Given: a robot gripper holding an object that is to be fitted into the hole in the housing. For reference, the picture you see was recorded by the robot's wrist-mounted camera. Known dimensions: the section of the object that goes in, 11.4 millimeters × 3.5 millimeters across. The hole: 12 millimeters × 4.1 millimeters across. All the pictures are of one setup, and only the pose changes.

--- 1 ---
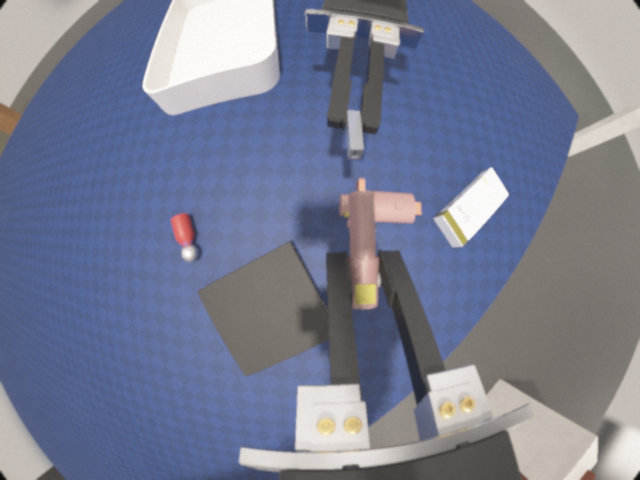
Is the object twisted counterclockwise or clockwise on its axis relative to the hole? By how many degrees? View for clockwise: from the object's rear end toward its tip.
0°

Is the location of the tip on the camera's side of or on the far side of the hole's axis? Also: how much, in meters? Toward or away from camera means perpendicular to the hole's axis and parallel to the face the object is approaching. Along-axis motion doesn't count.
0.0010 m to the far side

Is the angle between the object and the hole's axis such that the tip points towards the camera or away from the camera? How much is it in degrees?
4° towards

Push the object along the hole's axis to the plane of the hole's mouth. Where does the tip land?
[358, 154]

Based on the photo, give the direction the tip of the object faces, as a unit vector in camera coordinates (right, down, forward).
[-0.03, -1.00, -0.02]

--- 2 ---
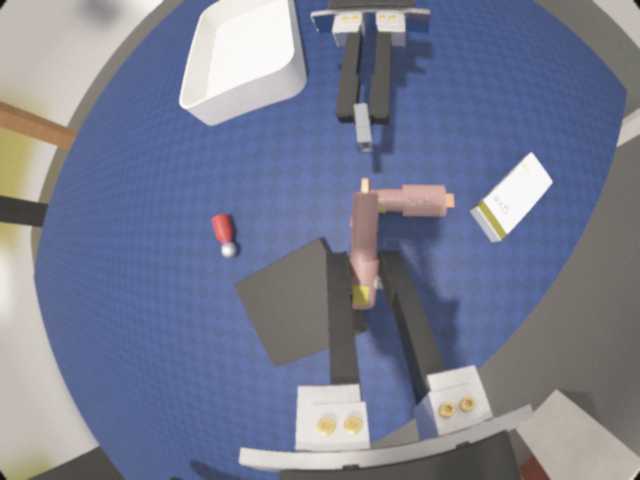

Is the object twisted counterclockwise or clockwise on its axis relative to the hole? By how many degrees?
2° counterclockwise

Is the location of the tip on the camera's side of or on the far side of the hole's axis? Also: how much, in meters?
0.0008 m to the camera's side

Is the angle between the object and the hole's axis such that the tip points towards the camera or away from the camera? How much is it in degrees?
9° towards

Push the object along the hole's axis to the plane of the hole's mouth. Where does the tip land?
[363, 146]

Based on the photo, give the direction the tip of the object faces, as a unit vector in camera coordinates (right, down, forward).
[0.03, -0.99, -0.12]

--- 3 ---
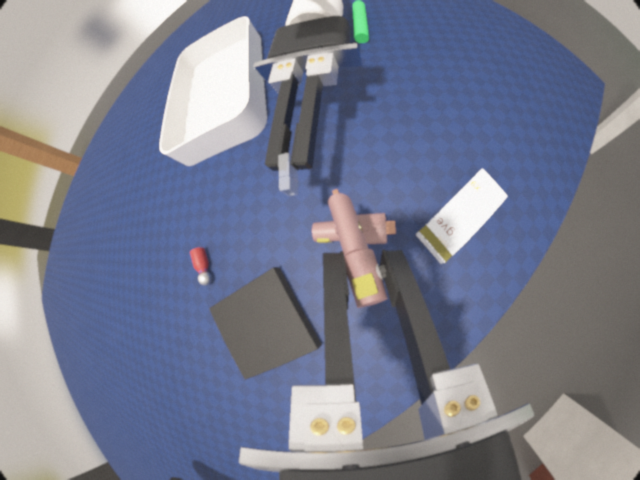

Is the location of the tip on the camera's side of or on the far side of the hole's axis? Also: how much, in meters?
0.0070 m to the camera's side

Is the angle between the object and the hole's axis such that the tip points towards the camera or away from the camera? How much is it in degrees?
16° away

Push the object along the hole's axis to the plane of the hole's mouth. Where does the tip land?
[336, 186]

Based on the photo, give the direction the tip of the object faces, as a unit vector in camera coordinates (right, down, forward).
[-0.24, -0.89, 0.39]

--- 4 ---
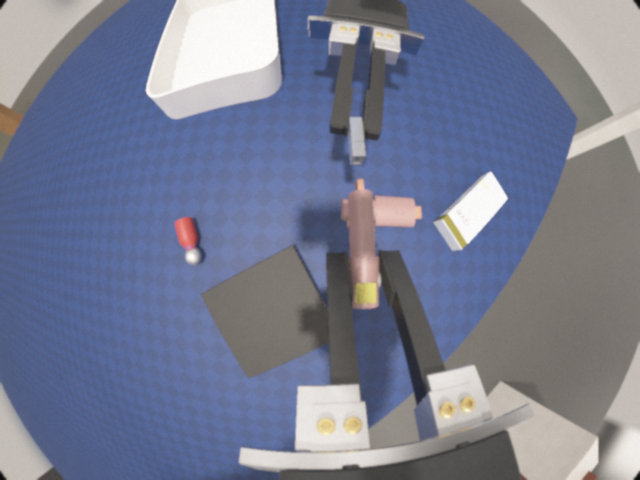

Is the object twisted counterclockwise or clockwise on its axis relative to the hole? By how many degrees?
0°

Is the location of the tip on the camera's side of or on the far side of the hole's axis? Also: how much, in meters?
0.0000 m

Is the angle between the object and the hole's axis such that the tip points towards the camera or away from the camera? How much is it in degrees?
0°

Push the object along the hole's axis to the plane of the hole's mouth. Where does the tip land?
[357, 160]

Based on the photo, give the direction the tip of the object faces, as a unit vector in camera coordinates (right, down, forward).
[-0.03, -1.00, 0.06]

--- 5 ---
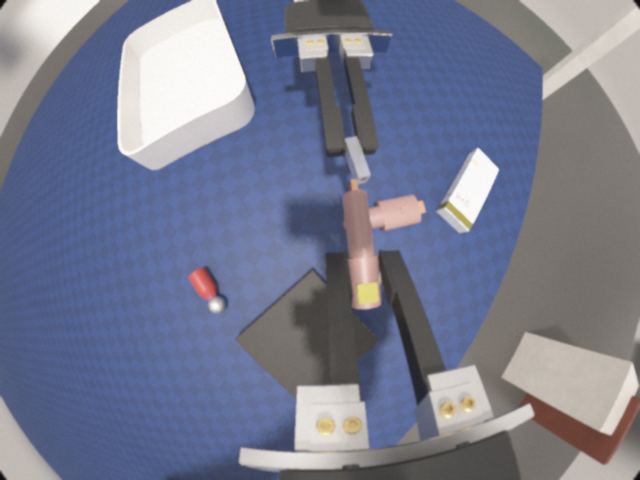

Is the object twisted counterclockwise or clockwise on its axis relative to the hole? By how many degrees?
0°

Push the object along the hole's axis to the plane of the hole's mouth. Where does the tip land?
[352, 181]

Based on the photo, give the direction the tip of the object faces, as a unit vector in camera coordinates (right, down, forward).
[-0.11, -0.99, 0.05]
